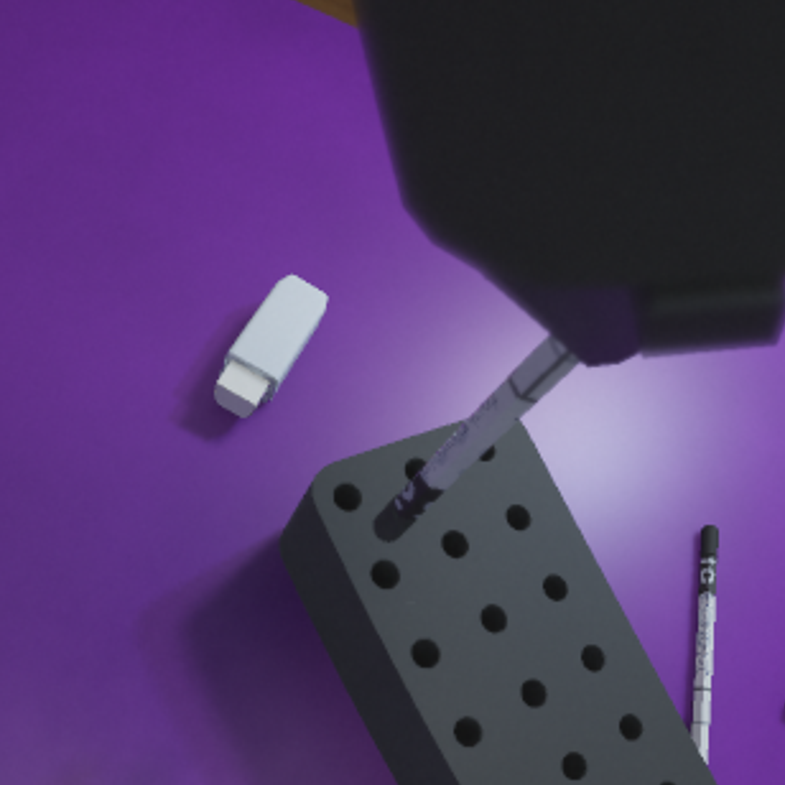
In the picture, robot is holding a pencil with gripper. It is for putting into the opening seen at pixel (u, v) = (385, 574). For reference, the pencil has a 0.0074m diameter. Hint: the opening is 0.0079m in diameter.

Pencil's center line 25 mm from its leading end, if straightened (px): (423, 488)
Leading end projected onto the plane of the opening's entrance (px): (356, 561)
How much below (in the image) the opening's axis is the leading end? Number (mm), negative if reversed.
-2
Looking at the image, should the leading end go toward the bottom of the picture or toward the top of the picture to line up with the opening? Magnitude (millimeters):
2 mm down
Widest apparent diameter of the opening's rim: 29 px
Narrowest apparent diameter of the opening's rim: 26 px
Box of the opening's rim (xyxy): [371, 560, 398, 588]
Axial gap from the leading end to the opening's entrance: 24 mm
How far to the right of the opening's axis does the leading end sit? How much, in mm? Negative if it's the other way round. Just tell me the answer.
-8
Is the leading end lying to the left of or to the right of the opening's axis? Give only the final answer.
Left
